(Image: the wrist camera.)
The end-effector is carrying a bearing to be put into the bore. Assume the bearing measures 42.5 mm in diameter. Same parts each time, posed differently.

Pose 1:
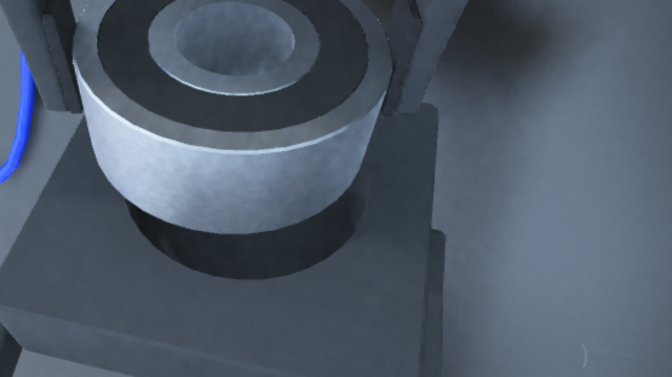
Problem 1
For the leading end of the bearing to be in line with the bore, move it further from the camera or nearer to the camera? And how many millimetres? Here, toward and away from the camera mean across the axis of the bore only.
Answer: further, 0.6 mm
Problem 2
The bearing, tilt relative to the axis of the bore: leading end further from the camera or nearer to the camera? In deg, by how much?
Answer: nearer, 2 degrees
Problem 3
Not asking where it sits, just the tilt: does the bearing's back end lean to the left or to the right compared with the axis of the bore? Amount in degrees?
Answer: right, 2 degrees
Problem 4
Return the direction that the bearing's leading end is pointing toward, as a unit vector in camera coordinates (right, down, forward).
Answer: [-0.06, 0.56, 0.83]

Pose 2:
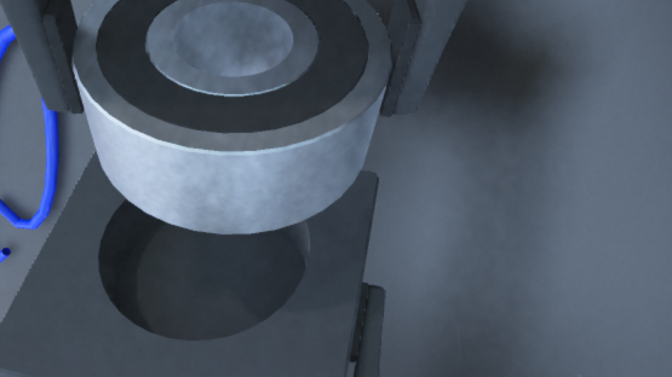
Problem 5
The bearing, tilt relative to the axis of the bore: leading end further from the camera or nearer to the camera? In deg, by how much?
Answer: further, 1 degree
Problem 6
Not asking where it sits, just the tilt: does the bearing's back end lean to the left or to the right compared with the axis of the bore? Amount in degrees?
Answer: right, 5 degrees
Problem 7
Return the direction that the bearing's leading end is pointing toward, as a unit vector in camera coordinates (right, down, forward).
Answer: [-0.02, 0.56, 0.83]

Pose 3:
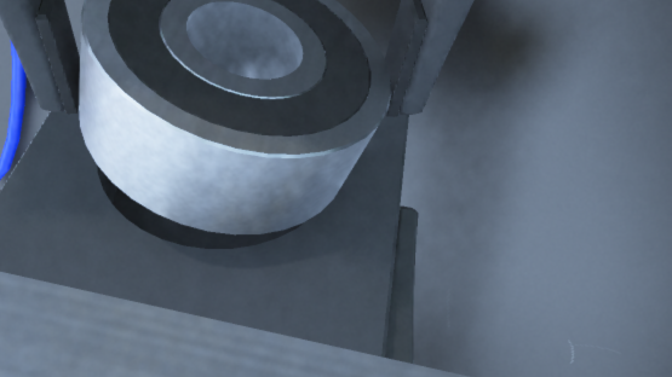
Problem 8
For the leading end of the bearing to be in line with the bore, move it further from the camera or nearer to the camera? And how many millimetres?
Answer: further, 5.4 mm
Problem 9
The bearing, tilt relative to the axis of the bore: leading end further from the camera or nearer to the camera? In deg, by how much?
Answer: 0 degrees
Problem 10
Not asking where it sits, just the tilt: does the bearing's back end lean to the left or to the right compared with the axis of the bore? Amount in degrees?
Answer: right, 14 degrees
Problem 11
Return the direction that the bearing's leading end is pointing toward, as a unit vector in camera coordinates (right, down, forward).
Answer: [-0.25, 0.55, 0.80]

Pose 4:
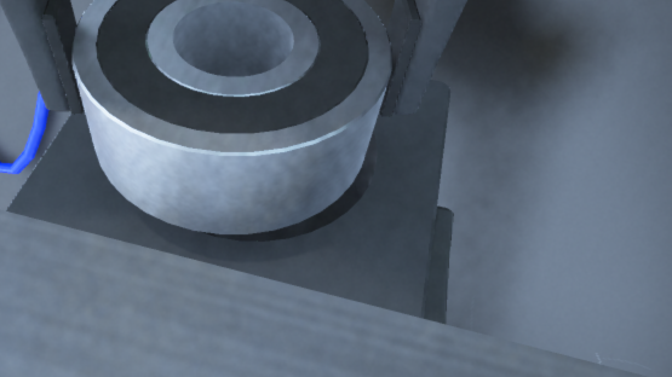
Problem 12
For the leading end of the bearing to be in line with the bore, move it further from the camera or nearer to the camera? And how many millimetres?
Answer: further, 5.2 mm
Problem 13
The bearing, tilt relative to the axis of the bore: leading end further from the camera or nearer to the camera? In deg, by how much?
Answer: 0 degrees
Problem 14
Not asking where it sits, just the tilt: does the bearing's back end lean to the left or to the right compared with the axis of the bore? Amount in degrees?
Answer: right, 1 degree
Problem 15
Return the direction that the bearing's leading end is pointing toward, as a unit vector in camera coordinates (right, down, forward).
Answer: [-0.03, 0.55, 0.83]

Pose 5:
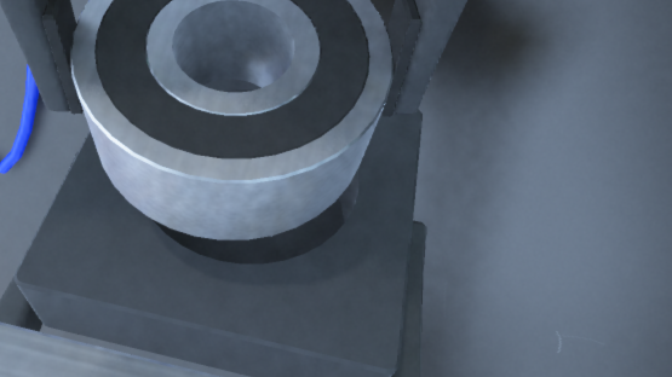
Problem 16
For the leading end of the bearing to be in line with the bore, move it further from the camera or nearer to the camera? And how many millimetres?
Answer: further, 6.9 mm
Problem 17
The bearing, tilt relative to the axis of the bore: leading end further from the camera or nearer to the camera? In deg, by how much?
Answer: further, 7 degrees
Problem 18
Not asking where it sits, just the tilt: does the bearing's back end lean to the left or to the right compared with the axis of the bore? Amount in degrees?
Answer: 0 degrees
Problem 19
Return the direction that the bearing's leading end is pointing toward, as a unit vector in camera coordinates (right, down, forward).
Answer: [-0.04, 0.41, 0.91]

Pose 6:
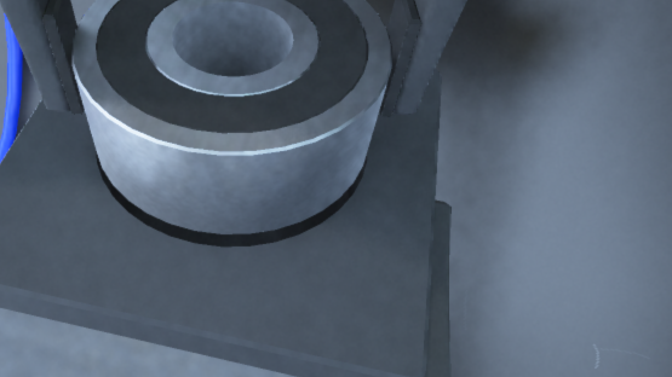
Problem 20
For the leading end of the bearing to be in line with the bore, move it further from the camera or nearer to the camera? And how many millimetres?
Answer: 0.0 mm
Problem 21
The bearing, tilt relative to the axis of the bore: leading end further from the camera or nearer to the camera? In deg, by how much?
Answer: 0 degrees
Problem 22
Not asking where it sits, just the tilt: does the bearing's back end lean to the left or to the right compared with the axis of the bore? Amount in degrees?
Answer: 0 degrees
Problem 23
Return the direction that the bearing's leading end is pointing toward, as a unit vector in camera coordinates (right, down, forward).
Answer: [-0.02, 0.56, 0.83]

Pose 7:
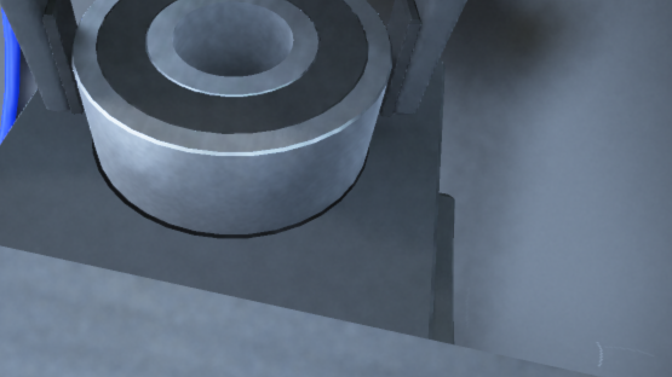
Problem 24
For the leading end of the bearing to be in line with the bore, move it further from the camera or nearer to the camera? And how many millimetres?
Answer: nearer, 0.2 mm
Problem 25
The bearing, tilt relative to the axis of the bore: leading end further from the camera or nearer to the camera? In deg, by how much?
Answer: 0 degrees
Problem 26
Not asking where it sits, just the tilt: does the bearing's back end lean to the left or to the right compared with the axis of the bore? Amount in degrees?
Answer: 0 degrees
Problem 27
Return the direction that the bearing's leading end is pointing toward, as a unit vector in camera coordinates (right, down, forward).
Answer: [-0.02, 0.55, 0.83]

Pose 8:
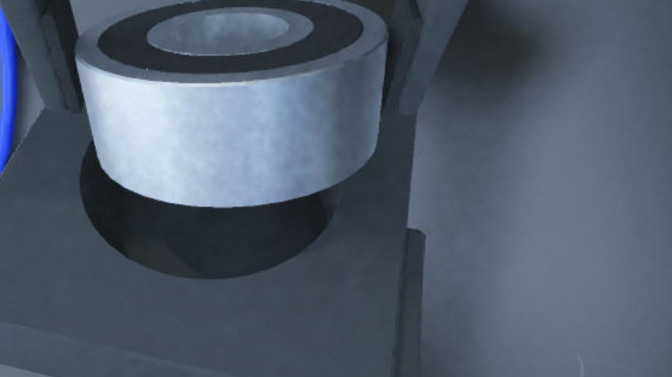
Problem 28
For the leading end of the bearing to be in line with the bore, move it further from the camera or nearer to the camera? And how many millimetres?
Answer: nearer, 0.2 mm
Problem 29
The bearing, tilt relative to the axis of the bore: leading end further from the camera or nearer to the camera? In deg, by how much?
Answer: nearer, 19 degrees
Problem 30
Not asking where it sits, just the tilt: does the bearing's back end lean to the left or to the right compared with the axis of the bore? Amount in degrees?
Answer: left, 3 degrees
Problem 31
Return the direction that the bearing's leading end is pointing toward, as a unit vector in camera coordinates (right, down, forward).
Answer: [0.05, 0.80, 0.60]
